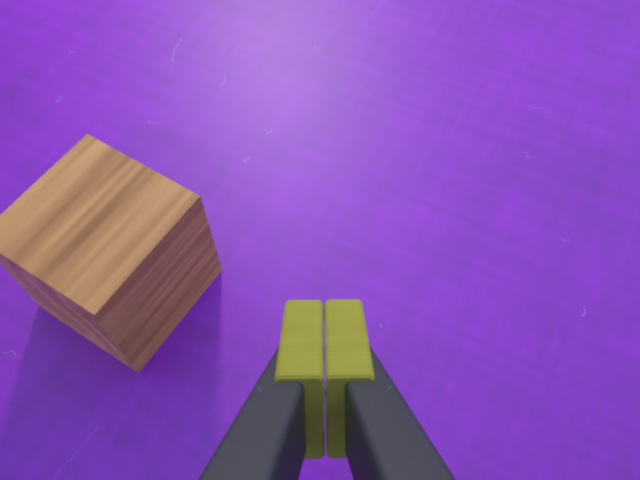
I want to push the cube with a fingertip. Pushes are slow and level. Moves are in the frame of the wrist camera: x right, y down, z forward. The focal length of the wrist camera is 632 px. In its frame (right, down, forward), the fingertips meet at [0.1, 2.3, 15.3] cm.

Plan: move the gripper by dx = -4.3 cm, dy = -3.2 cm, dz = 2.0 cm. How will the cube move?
It slides, and turns counterclockwise by about 30° (seen from above).

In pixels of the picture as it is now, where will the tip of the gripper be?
[167, 205]

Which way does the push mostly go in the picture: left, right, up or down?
left

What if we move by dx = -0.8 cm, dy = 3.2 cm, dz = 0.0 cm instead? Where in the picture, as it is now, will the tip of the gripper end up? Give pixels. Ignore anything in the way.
[292, 464]

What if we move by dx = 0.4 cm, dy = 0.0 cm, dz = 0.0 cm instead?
[339, 333]
